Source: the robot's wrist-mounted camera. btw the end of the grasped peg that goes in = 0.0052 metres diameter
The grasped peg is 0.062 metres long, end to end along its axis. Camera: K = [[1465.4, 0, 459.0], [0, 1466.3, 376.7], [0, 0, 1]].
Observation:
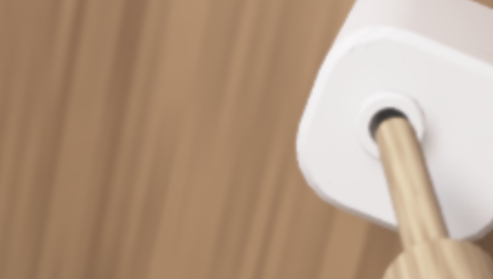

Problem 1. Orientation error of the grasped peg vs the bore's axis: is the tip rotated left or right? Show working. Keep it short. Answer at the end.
Tip at [396, 137]
30 mm back along its center line: [429, 253]
If it were straight, that would be at [377, 211]
The difference has a component of 51.2 px right
At about 9.4 px/mm, that's 51.2 / 9.4 = 5.4 mm
Its tail end leans asin(5.4 / 30) = 10° that way, so its tip points left
Answer: left
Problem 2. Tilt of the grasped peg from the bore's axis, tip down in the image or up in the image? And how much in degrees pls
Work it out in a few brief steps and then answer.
Tip at [396, 137]
30 mm back along its center line: [429, 253]
If it were straight, that would be at [377, 211]
The difference has a component of 44.4 px down in the image
At about 8.98 px/mm, that's 44.4 / 8.98 = 4.9 mm
Its tail end leans asin(4.9 / 30) = 9° that way, so its tip points up in the image
Answer: up, 9°
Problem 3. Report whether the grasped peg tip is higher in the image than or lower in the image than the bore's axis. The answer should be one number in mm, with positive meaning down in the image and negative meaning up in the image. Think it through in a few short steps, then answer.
Tip at [396, 137], bore at [390, 128]
Gap along the axis ≈ 9.0 mm
Pushed straight in, it lands at [400, 119]
Its miss has a component of 9.2 px up in the image
Scale that way ≈ 7.58 px/mm
Offset = 9.2 / 7.58 = 1.2 mm
Answer: -1.2
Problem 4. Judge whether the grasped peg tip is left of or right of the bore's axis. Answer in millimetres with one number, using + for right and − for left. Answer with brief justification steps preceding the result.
Tip at [396, 137], bore at [390, 128]
Gap along the axis ≈ 9.0 mm
Pushed straight in, it lands at [400, 119]
Its miss has a component of 11.0 px right
Scale that way ≈ 7.7 px/mm
Offset = 11.0 / 7.7 = 1.4 mm
Answer: 1.4
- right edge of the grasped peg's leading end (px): [417, 136]
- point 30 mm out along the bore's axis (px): [371, 197]
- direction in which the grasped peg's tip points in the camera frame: [-0.16, -0.55, 0.82]
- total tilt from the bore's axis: 14°
